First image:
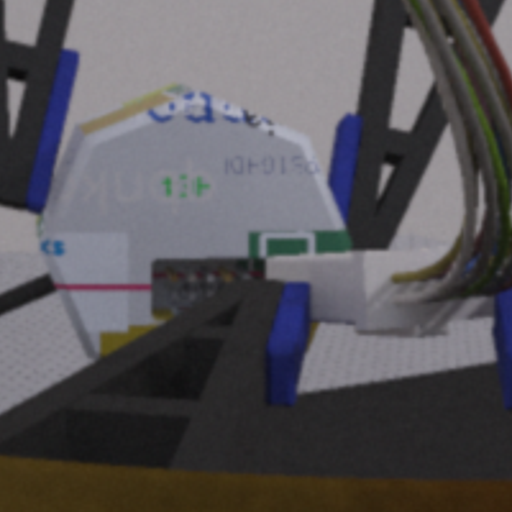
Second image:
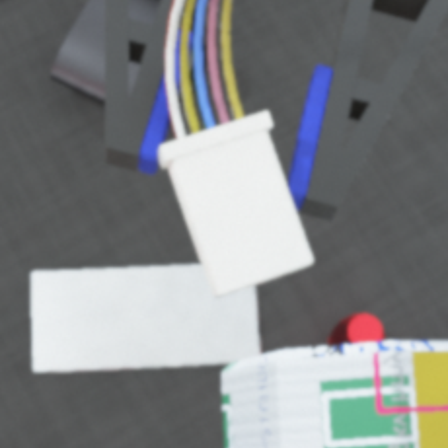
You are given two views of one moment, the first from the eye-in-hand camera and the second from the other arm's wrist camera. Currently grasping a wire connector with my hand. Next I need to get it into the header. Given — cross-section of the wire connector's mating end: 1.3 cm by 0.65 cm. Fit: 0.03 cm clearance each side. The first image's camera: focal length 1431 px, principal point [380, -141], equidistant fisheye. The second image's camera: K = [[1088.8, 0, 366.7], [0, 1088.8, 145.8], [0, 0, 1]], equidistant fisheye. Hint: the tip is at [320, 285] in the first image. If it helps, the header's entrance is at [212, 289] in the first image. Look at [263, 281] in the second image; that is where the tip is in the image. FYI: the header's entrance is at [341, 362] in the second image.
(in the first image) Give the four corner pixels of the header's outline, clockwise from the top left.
[150, 258], [273, 256], [273, 319], [151, 322]
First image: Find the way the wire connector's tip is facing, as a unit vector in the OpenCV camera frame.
[-0.54, 0.24, 0.81]
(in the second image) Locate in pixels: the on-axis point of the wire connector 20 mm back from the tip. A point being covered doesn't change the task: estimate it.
[212, 135]
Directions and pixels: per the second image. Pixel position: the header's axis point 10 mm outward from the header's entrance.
[336, 287]
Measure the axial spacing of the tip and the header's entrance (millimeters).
10.7 mm
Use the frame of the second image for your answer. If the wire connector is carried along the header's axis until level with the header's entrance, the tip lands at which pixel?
[267, 363]
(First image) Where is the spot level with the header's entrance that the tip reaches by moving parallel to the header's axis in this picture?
[300, 269]
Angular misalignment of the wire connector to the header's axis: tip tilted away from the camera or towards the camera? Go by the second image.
away
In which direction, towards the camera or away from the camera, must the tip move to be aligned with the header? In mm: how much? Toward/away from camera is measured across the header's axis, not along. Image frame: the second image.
away, 3.7 mm
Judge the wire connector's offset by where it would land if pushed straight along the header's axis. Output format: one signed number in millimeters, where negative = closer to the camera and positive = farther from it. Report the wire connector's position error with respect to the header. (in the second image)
-3.7
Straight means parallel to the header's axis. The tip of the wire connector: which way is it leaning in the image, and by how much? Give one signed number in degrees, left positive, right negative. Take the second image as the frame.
-16.7°
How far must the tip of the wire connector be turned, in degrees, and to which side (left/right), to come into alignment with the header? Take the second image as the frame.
16.7 degrees, left
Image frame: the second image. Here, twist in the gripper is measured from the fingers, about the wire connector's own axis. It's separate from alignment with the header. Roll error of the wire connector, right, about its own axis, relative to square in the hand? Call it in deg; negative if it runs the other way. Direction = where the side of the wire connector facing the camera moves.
5.2
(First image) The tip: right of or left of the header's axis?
right
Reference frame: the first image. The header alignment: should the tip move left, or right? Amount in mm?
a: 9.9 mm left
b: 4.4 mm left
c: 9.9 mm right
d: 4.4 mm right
a
